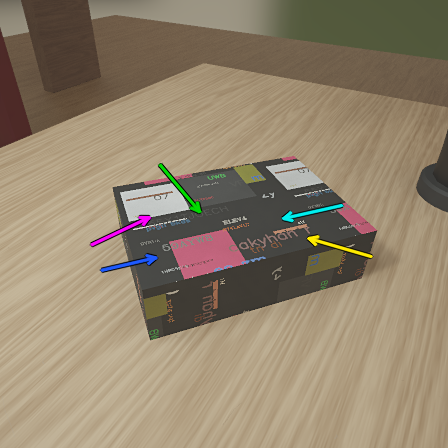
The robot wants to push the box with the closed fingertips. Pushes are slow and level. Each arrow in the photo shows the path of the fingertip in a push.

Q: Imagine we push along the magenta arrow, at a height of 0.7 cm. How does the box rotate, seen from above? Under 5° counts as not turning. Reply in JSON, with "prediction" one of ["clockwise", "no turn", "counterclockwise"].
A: {"prediction": "clockwise"}

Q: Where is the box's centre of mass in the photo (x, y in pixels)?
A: (234, 231)
